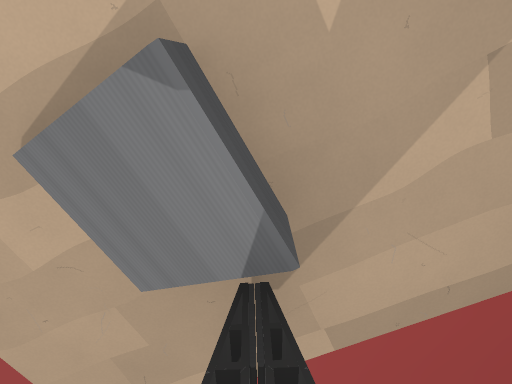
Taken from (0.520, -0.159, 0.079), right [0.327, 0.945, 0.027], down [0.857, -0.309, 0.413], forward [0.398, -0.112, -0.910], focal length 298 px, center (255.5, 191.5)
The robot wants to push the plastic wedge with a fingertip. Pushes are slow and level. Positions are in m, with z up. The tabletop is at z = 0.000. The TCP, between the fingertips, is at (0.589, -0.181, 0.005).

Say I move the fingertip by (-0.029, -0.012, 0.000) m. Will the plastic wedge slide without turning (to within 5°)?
No
